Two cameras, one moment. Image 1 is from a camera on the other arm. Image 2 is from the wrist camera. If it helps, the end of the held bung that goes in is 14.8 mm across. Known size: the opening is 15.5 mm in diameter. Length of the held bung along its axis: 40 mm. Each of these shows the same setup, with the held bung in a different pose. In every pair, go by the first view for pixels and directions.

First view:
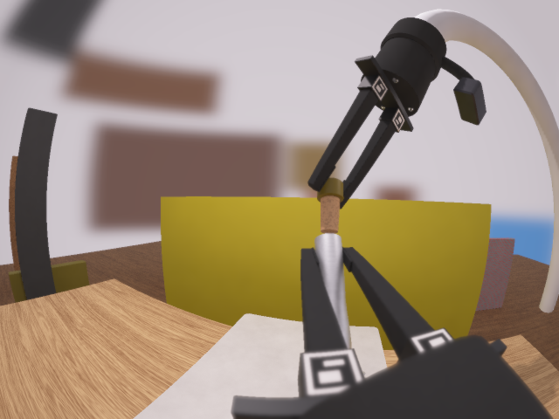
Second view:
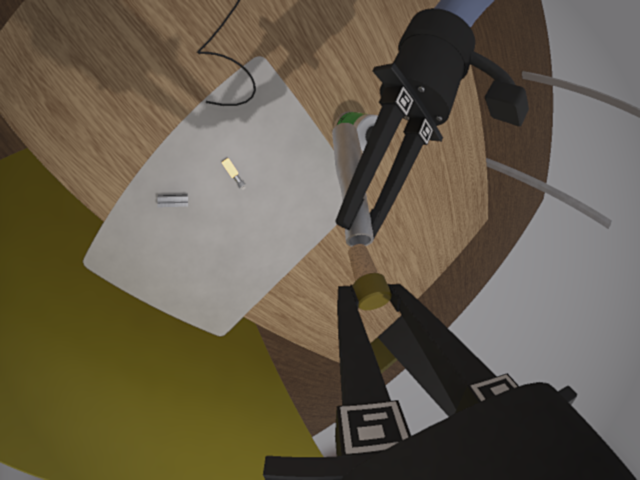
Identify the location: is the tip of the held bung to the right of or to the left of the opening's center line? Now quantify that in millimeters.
Right, 1.4 mm
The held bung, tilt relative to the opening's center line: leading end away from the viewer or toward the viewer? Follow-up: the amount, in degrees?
Away, 13.8°
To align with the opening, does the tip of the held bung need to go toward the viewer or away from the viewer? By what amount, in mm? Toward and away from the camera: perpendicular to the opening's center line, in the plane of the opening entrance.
Toward, 2.0 mm
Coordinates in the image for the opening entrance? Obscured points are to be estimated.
(327, 239)

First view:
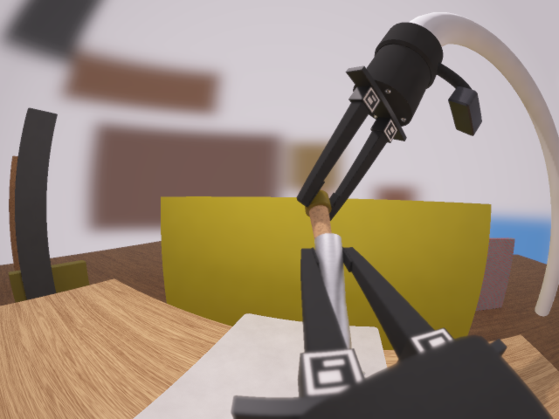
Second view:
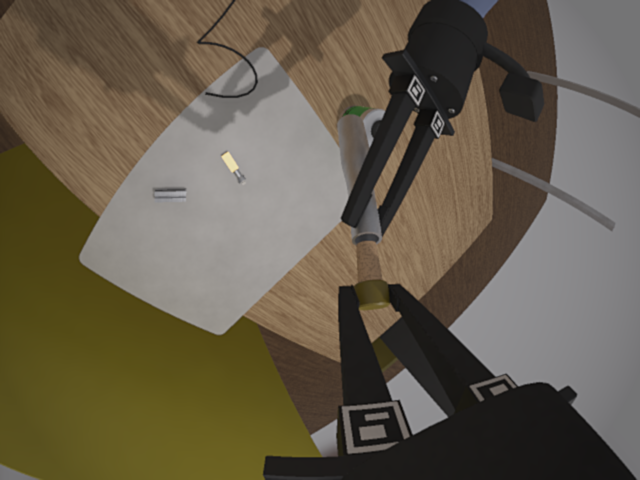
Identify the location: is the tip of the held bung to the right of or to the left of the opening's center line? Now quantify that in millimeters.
Left, 3.1 mm
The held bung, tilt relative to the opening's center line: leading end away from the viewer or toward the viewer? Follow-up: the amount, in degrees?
Toward, 1.5°
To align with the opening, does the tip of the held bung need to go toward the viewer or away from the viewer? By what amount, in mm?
Toward, 1.9 mm
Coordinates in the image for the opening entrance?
(327, 239)

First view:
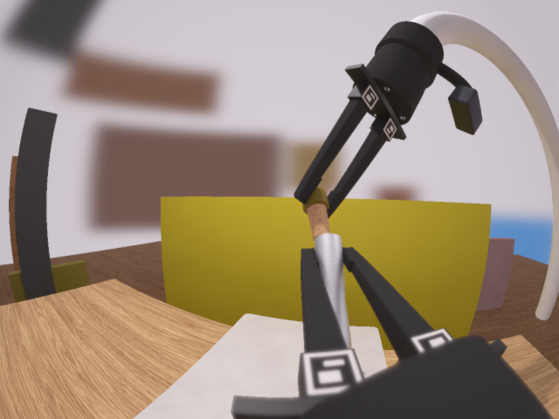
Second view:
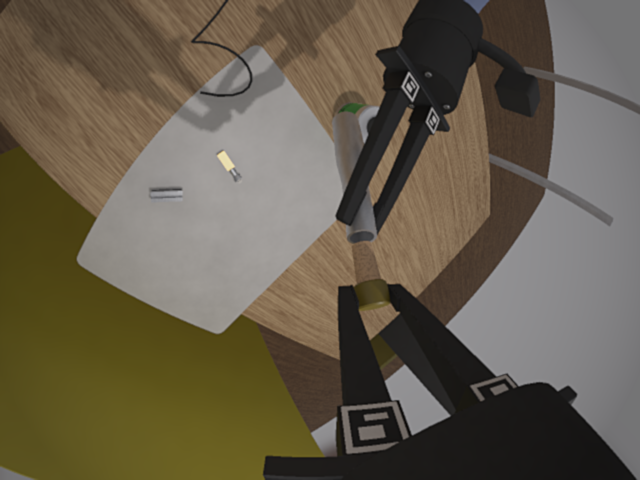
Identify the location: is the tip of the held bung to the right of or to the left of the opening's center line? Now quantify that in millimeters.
Left, 4.0 mm
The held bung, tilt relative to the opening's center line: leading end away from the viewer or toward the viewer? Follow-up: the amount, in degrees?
Away, 3.0°
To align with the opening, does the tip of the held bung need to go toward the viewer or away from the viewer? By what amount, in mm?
Toward, 2.4 mm
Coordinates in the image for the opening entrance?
(327, 239)
